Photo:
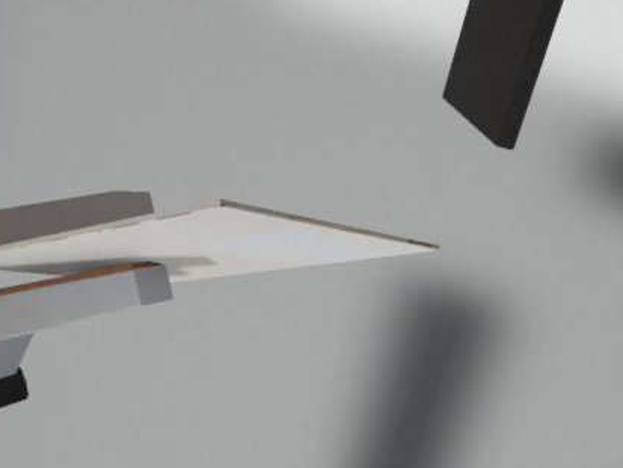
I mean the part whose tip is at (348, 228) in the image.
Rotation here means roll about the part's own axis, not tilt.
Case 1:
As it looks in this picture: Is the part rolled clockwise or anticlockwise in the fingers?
clockwise
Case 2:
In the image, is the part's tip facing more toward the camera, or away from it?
toward
